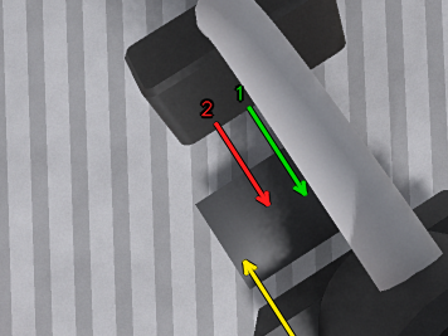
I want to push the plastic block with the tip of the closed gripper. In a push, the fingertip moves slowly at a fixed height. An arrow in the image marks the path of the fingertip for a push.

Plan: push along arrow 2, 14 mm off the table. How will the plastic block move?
It slides along with almost no turn.
